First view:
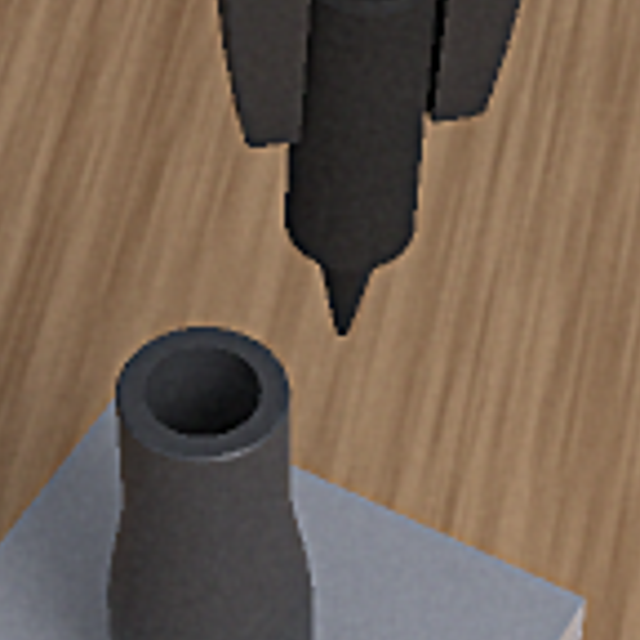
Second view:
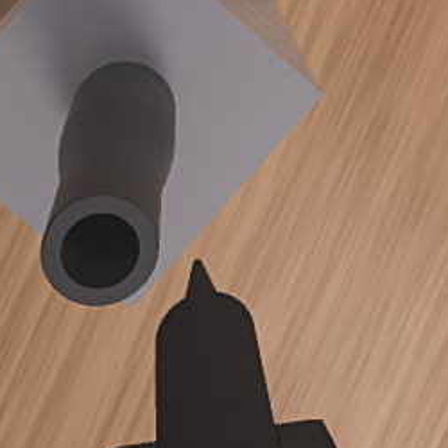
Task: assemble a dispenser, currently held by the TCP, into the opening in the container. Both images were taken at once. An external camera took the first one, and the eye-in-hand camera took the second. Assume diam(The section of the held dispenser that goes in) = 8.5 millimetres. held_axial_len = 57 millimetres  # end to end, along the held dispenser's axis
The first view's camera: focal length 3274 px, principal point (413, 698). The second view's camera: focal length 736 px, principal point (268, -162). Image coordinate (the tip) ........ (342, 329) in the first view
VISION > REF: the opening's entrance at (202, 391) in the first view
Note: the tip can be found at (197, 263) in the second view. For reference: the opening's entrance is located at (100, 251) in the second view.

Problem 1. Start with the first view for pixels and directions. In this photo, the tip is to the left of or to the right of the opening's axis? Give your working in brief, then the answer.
Tip at (342, 329), opening at (202, 391)
Gap along the axis ≈ 6.2 mm
Pushed straight in, it lands at (341, 364)
Its miss has a component of 139.0 px right
Scale that way ≈ 8.54 px/mm
Offset = 139.0 / 8.54 = 16.3 mm
So: right
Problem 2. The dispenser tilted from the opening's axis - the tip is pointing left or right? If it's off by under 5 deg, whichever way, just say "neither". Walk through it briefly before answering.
Tip at (342, 329)
30 mm back along its center line: (355, 144)
If it were straight, that would be at (345, 145)
The difference has a component of 9.8 px right
At about 9.21 px/mm, that's 9.8 / 9.21 = 1.1 mm
Its tail end leans asin(1.1 / 30) = 2° that way, so its tip points left
So: neither
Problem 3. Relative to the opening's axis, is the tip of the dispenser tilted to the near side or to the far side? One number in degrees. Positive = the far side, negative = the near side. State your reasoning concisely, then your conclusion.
Tip at (342, 329)
30 mm back along its center line: (355, 144)
If it were straight, that would be at (345, 145)
The difference has a component of 1.3 px to the far side
At about 6.75 px/mm, that's 1.3 / 6.75 = 0.2 mm
Its tail end leans asin(0.2 / 30) = 0° that way
So: 0
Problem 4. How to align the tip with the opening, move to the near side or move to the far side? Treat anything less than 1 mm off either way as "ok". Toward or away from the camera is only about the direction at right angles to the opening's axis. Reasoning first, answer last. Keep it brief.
The first view: tip at (342, 329), opening at (202, 391)
The second view: tip at (197, 263), opening at (100, 251)
Let g be the gap along the axis, d the offset away from the first view's camera, and s the offset to the right in the first view
s ≈ 16.3 mm
In the first view it looks 6.6 mm out along the axis: 0.64 g + 0.77 d - 0.03 s = 6.6
In the second view it looks 0.6 mm out along the axis: 0.53 g - 0.85 d + 0.04 s = 0.6
Solving: g = 6.3 mm, d = 4.0 mm
So: near side
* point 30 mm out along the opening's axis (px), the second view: (77, 385)
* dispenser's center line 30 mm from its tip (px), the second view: (212, 406)
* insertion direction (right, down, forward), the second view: [-0.13, -0.05, 0.99]
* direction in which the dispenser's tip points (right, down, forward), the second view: [-0.16, -0.05, 0.99]
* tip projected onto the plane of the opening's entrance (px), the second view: (196, 242)
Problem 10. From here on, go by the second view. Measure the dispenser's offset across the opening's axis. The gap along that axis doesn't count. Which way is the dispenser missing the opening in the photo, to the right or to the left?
It's missing it to the right.
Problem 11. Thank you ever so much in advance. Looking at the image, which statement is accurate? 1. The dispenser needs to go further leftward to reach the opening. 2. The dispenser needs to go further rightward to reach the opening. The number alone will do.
1
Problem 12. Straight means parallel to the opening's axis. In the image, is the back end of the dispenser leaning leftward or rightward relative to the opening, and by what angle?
Rightward, 2°
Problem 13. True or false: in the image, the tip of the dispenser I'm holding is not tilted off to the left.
False
